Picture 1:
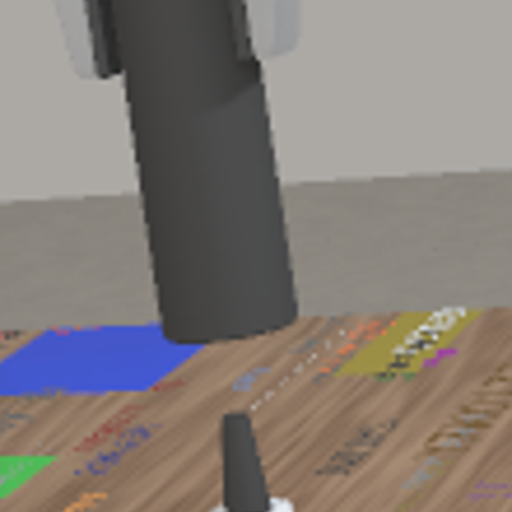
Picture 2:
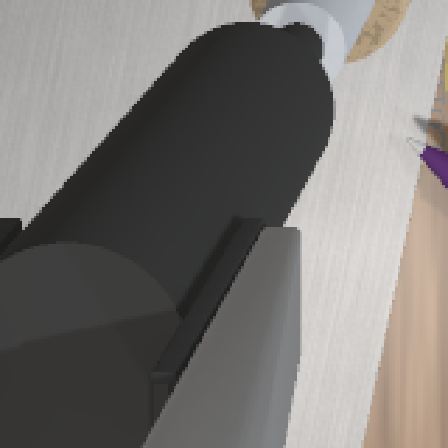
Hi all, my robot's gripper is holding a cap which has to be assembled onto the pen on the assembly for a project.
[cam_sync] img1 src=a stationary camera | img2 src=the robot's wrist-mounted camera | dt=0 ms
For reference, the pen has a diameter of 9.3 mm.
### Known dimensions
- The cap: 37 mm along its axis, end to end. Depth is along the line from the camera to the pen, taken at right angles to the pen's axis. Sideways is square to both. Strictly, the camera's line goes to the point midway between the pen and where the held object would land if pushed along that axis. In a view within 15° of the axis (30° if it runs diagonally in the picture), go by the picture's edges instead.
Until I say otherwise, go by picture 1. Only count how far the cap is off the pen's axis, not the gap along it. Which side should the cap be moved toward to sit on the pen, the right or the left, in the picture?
left
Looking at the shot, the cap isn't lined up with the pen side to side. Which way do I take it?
Left
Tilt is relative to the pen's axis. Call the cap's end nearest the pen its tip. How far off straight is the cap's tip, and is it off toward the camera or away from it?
4°, toward the camera
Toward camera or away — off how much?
2.4 mm away from the camera.
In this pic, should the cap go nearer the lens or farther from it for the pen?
Nearer
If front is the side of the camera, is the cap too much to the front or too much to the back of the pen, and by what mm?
Too much to the back, 2.4 mm.
